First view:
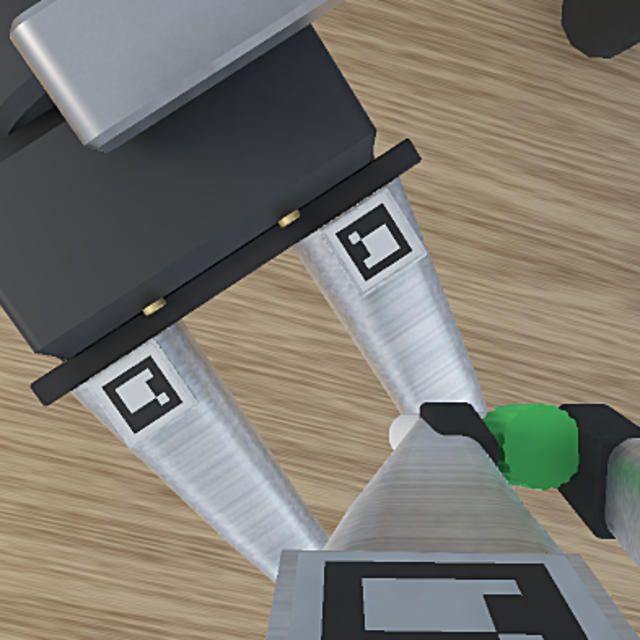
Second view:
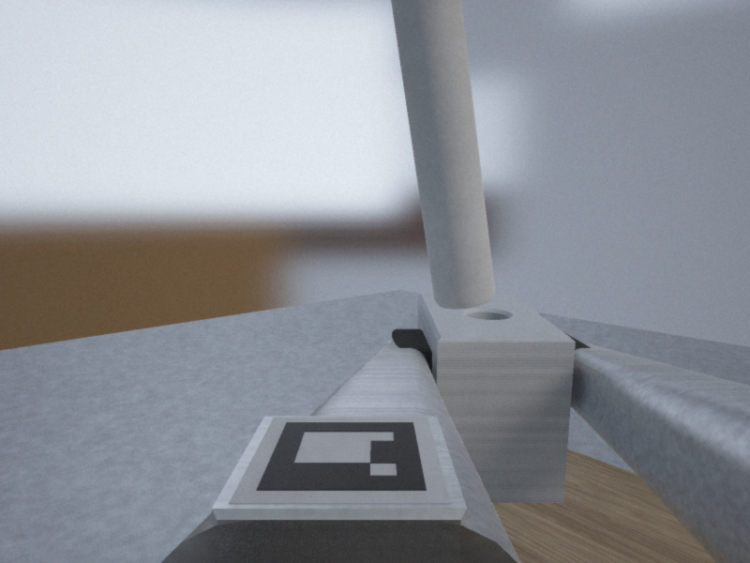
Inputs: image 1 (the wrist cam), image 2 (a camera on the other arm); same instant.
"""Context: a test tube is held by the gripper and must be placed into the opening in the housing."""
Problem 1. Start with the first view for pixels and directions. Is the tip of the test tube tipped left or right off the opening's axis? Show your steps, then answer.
Tip at x=409, y=435
50 mm back along its center line: x=503, y=443
If it were straight, that would be at x=466, y=485
The difference has a component of 37.7 px right
At about 6.53 px/mm, that's 37.7 / 6.53 = 5.8 mm
Its rear end leans asin(5.8 / 50) = 7° that way, so its tip points left
Answer: left

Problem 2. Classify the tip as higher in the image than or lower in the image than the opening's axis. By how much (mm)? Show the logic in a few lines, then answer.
Tip at x=409, y=435, opening at x=450, y=611
Gap along the axis ≈ 12.4 mm
Pushed straight in, it lands at x=399, y=426
Its miss has a component of 186.0 px toward the top of the picture
Scale that way ≈ 4.43 px/mm
Offset = 186.0 / 4.43 = 42.0 mm
Answer: higher, 42.0 mm

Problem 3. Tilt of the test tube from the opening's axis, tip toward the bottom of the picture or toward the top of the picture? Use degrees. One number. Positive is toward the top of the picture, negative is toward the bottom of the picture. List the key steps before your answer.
Tip at x=409, y=435
50 mm back along its center line: x=503, y=443
If it were straight, that would be at x=466, y=485
The difference has a component of 40.7 px toward the top of the picture
At about 6.6 px/mm, that's 40.7 / 6.6 = 6.2 mm
Its rear end leans asin(6.2 / 50) = 7° that way, so its tip points toward the bottom of the picture
Answer: -7
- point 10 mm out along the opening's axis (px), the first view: x=460, y=628
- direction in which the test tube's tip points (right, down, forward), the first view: [-0.20, 0.08, 0.98]
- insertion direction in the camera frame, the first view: [-0.08, -0.04, 1.00]
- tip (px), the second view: x=465, y=300
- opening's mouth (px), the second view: x=487, y=313
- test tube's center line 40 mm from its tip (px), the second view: x=428, y=23
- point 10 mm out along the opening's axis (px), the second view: x=489, y=273
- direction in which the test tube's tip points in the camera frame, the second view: [0.16, 0.96, 0.21]
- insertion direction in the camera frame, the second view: [0.00, 0.98, 0.18]
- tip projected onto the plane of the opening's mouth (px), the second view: x=462, y=376
